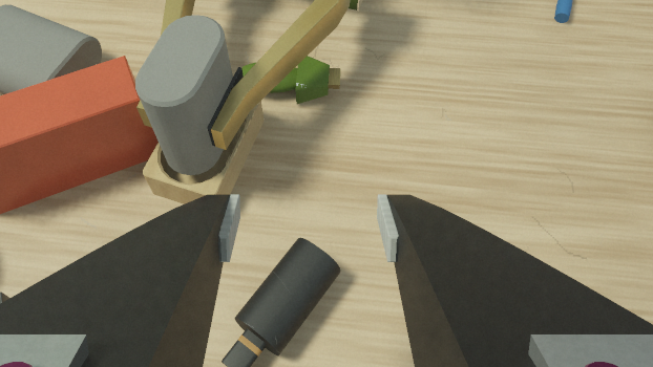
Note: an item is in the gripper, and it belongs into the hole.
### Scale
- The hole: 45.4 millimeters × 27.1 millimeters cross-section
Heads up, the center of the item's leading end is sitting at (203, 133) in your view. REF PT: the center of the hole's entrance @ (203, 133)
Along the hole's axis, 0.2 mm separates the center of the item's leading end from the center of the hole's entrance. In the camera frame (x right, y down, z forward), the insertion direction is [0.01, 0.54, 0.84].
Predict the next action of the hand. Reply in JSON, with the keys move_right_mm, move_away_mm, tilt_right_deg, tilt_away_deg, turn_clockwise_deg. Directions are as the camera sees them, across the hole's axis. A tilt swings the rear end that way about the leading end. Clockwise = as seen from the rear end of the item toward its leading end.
{"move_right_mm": 0.0, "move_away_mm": 0.0, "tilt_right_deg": 0, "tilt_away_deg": 0, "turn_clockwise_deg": 0}
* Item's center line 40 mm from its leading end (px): (185, 73)
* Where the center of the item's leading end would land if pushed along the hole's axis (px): (203, 133)
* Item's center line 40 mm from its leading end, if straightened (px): (185, 73)
